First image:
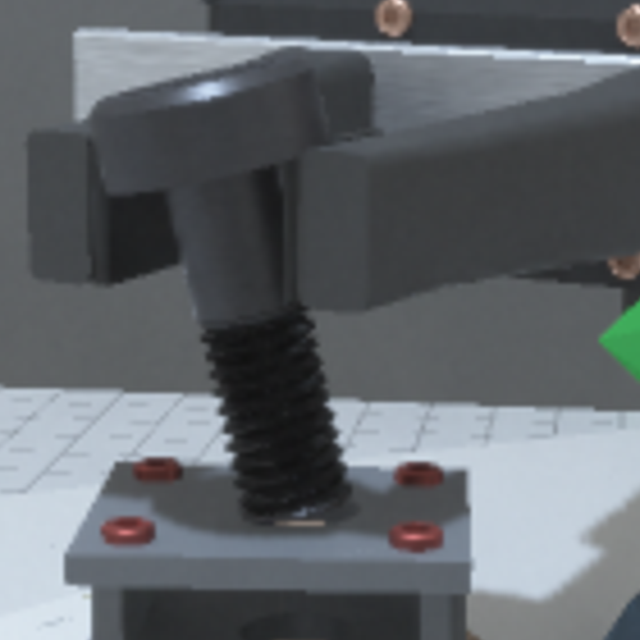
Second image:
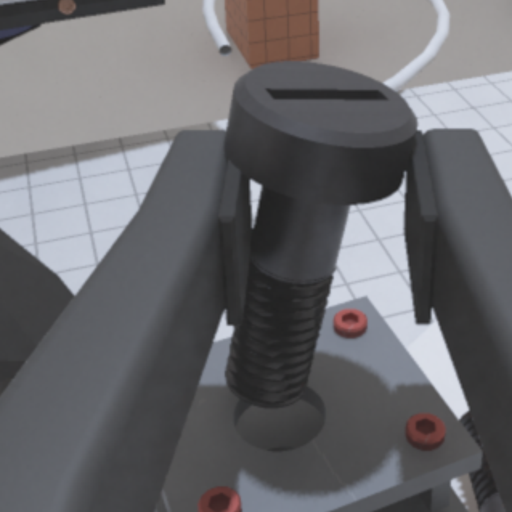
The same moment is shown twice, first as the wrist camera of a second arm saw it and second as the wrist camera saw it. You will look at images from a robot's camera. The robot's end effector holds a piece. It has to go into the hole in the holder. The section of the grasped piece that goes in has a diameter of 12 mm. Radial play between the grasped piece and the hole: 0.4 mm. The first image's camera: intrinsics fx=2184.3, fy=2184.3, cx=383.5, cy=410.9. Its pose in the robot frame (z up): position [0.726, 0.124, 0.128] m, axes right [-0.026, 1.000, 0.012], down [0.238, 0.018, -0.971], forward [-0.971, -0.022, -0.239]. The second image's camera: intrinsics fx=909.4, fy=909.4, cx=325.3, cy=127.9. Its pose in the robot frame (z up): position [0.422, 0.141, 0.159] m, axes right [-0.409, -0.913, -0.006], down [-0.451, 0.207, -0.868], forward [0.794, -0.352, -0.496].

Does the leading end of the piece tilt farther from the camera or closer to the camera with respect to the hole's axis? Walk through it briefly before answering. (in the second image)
If it were straight, the piece would be seen about 45° from end-on
It's seen about 50° from end-on
Its rear end leans 50 - 45 = 5° farther from the camera, so its leading end points closer to the camera
Answer: Closer

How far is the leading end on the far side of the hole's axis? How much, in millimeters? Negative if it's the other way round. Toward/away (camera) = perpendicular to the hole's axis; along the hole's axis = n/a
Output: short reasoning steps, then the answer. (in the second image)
The second image: leading end at (265, 381), hole at (279, 414)
The first image: leading end at (298, 506), hole at (299, 508)
Let g be the gap along the axis, d the offset away from the second image's camera, and s the offset to the right in the second image
s ≈ -1.8 mm
In the second image it looks 4.6 mm out along the axis: 0.68 g + 0.73 d + 0.01 s = 4.6
In the first image it looks 0.2 mm out along the axis: 0.96 g - 0.26 d + 0.11 s = 0.2
Solving: g = 1.7 mm, d = 4.7 mm
Answer: 4.7

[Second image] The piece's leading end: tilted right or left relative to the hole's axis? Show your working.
Leading end at (265, 381)
30 mm back along its center line: (305, 197)
If it were straight, that would be at (255, 204)
The difference has a component of 50.5 px right
At about 7.96 px/mm, that's 50.5 / 7.96 = 6.3 mm
Its rear end leans asin(6.3 / 30) = 12° that way, so its leading end points left
Answer: Left
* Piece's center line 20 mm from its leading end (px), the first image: (254, 319)
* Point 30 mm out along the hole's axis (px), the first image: (300, 224)
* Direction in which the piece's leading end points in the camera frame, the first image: [0.21, 0.95, 0.22]
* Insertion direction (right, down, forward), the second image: [0.01, 0.87, 0.50]
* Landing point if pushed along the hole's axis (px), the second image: (265, 389)
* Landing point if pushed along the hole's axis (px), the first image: (298, 522)
